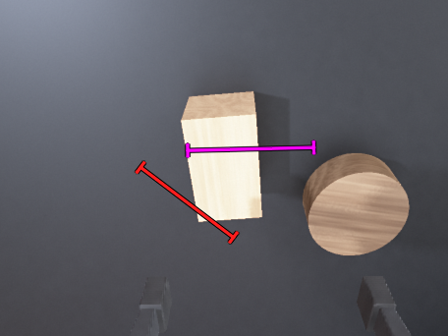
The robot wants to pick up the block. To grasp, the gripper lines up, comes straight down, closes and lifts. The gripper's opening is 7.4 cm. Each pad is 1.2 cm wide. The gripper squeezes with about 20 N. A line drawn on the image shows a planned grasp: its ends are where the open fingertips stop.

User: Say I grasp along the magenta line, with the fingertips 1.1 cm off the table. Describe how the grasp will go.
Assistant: It's held firmly, and lifts cleanly.
